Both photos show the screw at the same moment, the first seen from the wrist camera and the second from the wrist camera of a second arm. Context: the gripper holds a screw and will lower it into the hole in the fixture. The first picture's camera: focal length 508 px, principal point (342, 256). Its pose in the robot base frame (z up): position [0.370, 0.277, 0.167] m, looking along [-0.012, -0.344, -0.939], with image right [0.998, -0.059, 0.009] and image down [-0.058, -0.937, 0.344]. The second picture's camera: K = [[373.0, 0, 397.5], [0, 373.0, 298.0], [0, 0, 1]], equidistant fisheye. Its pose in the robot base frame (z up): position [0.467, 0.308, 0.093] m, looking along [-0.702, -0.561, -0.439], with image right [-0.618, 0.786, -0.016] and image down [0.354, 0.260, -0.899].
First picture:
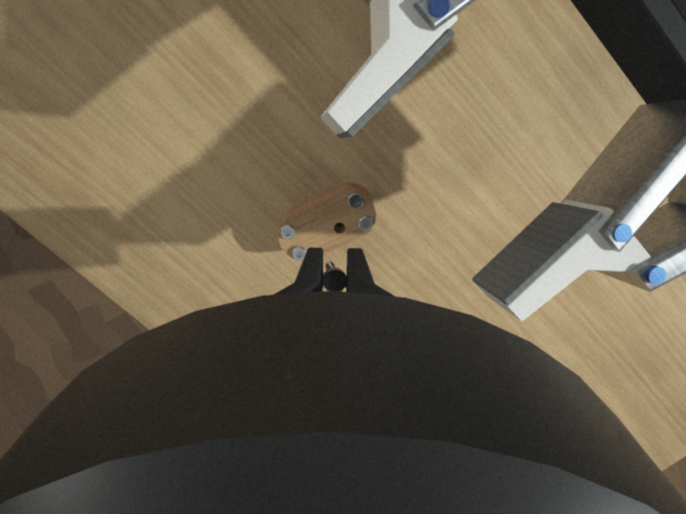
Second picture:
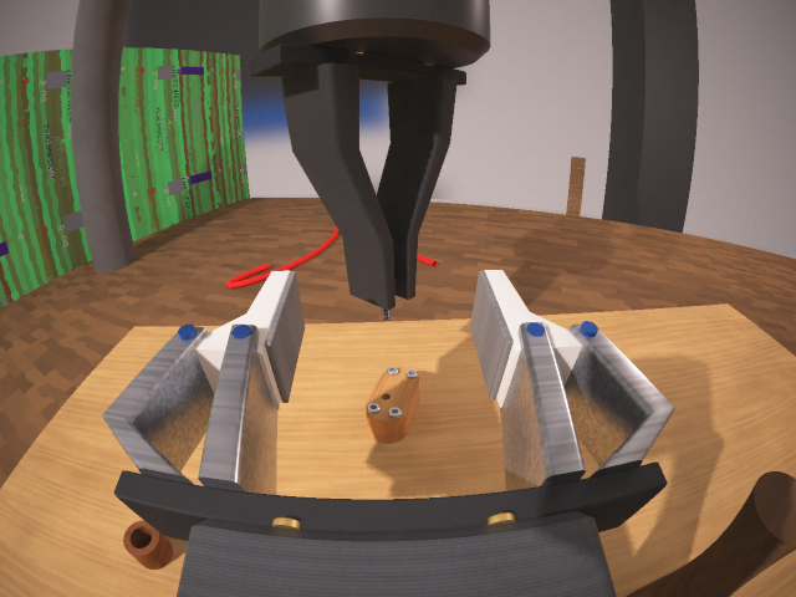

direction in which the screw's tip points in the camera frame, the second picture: [0.02, 0.83, 0.56]
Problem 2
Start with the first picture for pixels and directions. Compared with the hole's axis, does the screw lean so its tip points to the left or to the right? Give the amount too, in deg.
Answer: left, 6°
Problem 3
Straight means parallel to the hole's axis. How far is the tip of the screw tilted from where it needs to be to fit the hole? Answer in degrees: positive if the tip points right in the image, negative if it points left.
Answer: -6°
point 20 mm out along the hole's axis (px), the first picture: (339, 244)
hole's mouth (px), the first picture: (339, 228)
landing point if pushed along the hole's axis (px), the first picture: (331, 228)
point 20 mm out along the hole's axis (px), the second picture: (384, 362)
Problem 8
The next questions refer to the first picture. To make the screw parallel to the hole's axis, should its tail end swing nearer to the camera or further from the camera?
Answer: further
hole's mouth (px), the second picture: (385, 396)
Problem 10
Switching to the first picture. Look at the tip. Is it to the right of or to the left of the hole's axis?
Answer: left
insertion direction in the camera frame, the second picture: [0.02, 0.90, 0.44]
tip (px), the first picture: (329, 265)
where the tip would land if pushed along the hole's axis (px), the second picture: (390, 393)
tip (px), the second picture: (387, 319)
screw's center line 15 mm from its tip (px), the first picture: (334, 280)
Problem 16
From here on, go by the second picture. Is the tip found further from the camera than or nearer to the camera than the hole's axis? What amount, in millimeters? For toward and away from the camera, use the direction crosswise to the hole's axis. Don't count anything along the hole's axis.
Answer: further, 2.6 mm
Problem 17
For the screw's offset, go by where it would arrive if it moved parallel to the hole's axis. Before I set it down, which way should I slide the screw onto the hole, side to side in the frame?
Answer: Left
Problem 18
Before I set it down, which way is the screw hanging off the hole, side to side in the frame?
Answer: Right
